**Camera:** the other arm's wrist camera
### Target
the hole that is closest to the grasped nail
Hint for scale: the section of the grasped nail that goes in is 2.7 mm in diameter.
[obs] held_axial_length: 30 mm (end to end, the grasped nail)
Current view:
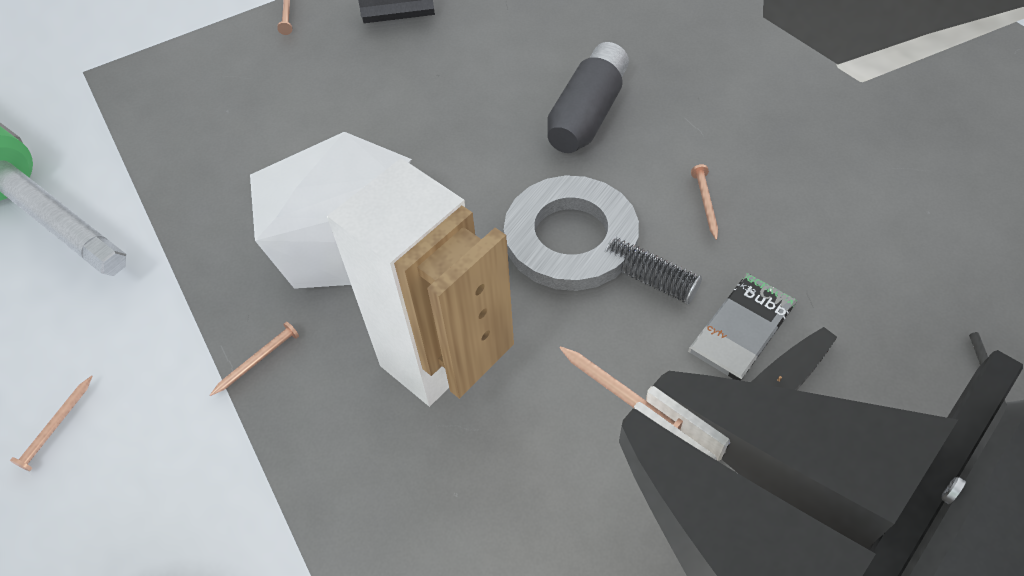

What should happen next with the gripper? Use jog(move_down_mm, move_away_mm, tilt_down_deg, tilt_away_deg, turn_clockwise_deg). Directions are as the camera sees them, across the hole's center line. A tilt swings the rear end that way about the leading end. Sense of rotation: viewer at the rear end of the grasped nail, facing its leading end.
jog(0.0, 0.0, 0, 0, 0)

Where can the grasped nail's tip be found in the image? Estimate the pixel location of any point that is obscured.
[560, 347]

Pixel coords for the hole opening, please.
[479, 289]

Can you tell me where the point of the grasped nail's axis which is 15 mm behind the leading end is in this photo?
[616, 387]

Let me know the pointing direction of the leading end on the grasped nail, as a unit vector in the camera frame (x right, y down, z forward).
[-0.75, -0.53, 0.40]

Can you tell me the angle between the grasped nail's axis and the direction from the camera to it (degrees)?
72

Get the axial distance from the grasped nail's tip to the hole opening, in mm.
23

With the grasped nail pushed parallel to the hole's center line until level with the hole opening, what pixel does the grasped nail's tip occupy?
[479, 289]
